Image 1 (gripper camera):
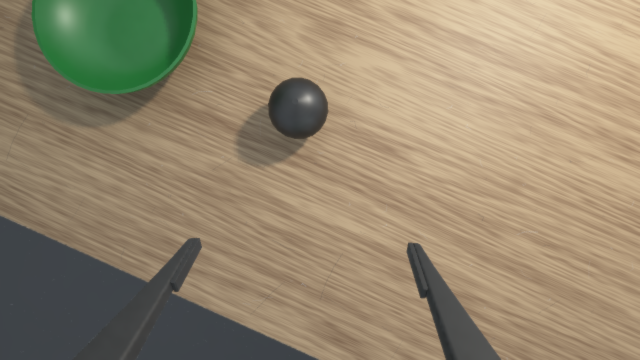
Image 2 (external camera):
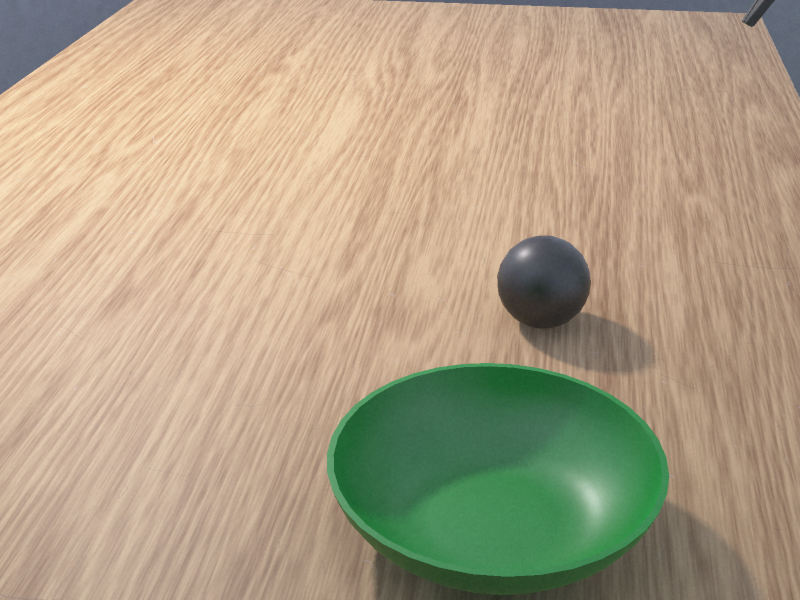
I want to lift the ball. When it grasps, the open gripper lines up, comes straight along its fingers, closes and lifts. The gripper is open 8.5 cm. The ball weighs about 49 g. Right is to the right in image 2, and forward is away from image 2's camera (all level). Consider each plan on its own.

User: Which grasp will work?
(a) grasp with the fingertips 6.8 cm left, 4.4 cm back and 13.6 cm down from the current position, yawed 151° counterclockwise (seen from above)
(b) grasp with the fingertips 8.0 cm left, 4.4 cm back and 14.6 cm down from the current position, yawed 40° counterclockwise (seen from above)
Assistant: (b)
